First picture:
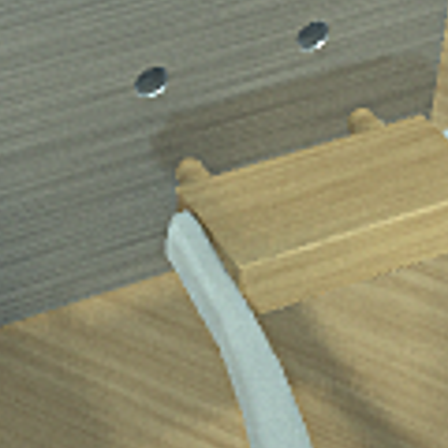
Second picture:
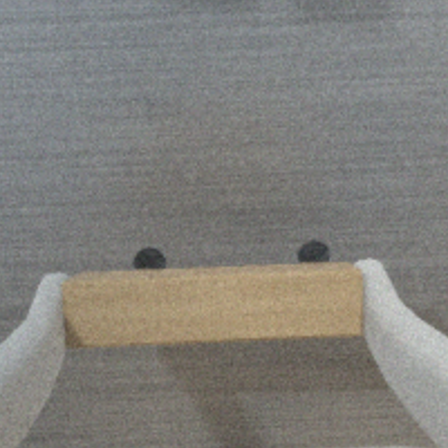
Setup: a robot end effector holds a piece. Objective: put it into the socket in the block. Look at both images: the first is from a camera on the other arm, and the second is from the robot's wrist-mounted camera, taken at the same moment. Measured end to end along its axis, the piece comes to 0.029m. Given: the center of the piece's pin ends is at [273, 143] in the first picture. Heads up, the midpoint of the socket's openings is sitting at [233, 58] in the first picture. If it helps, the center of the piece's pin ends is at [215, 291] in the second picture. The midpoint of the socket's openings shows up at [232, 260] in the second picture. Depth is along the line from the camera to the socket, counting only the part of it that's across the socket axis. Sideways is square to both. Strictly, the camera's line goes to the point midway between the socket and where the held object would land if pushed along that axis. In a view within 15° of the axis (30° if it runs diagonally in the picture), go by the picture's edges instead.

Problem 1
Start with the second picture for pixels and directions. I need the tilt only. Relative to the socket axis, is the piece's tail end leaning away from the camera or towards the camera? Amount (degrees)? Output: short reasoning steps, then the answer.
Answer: If it were straight, the piece would be seen about 18° from end-on
It's seen about 4° from end-on
Its tail end leans 18 - 4 = 14° towards the camera, so its leading end points away from the camera
Answer: Towards, 14 degrees

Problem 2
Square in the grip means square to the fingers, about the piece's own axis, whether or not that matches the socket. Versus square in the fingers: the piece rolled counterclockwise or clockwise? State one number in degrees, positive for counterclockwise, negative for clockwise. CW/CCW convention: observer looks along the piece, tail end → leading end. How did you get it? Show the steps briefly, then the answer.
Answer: Across its leading end, its midline runs from [111, 296] to [319, 287]
Square in the fingers, that would run from [111, 296] to [319, 287]
So it's rolled about 0°
Answer: 0
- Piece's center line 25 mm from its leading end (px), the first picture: [358, 236]
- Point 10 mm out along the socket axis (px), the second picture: [234, 279]
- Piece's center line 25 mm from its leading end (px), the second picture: [214, 306]
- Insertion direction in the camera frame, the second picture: [-0.06, -0.35, 0.94]
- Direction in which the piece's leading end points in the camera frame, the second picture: [-0.04, -0.11, 0.99]
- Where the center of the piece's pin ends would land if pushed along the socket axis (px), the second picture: [213, 254]
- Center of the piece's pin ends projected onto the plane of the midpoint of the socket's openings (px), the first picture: [216, 58]
